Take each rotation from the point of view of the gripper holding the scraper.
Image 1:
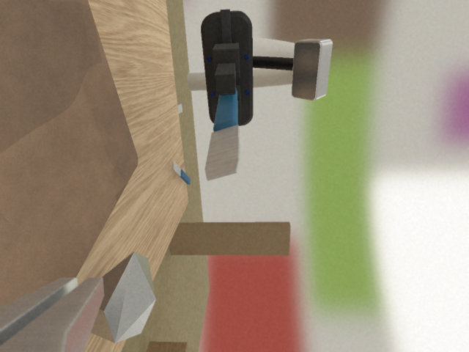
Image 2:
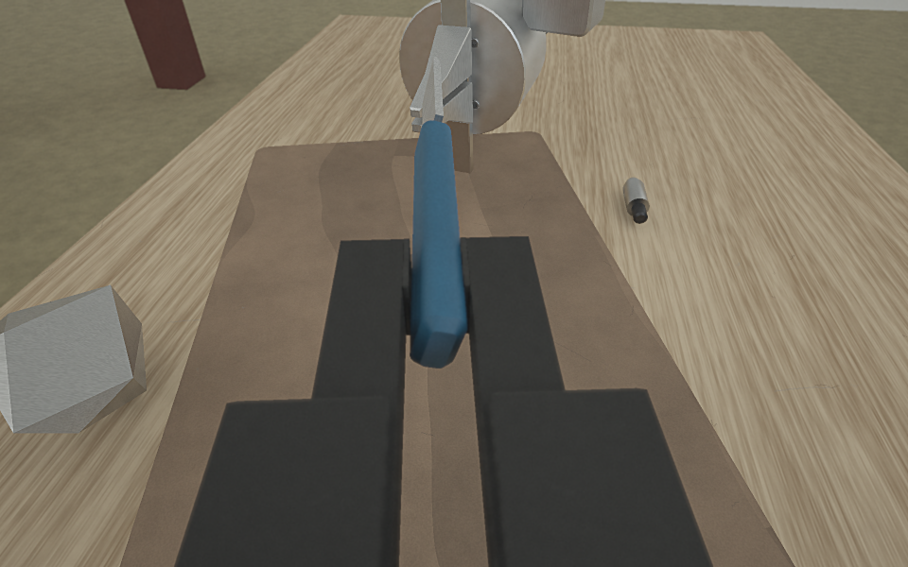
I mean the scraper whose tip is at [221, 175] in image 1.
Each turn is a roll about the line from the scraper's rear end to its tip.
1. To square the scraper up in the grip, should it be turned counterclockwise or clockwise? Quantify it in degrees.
16° counterclockwise
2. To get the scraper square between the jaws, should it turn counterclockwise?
Yes
